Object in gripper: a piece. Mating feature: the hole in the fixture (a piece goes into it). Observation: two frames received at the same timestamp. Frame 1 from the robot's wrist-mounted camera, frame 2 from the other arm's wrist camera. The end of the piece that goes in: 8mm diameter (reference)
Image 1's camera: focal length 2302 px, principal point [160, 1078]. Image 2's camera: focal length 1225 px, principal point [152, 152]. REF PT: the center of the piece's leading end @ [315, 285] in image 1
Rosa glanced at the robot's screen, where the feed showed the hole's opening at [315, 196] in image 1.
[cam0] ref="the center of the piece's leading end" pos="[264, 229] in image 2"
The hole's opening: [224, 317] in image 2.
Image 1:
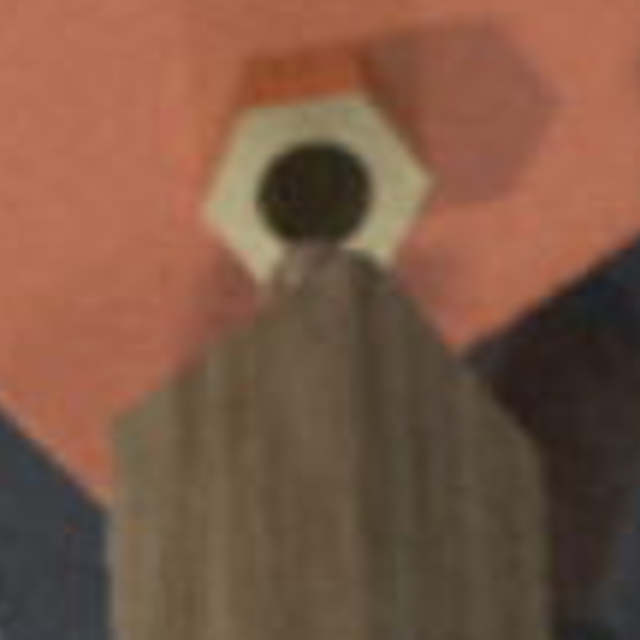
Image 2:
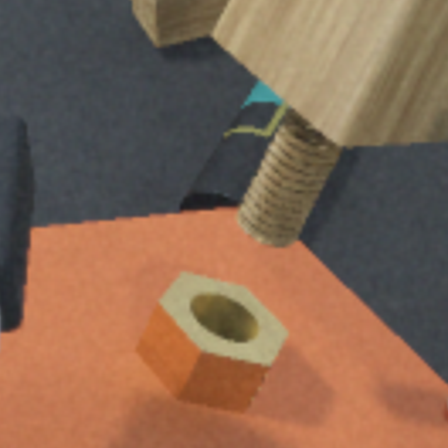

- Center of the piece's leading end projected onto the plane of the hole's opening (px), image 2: [221, 313]
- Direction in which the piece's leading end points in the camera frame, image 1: [0.01, -0.77, 0.63]
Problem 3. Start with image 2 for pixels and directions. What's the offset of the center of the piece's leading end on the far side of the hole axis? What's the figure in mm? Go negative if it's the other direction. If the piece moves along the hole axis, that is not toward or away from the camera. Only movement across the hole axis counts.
0
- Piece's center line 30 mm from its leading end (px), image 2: [374, 13]
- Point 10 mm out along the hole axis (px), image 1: [318, 266]
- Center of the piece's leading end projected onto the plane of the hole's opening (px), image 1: [310, 190]
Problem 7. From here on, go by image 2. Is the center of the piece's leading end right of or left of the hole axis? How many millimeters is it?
Left, 1 mm
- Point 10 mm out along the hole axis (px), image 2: [256, 254]
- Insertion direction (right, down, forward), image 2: [-0.36, 0.82, 0.45]
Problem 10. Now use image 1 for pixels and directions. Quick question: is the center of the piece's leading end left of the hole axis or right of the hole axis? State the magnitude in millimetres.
0 mm
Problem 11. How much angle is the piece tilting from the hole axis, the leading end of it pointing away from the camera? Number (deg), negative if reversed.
0
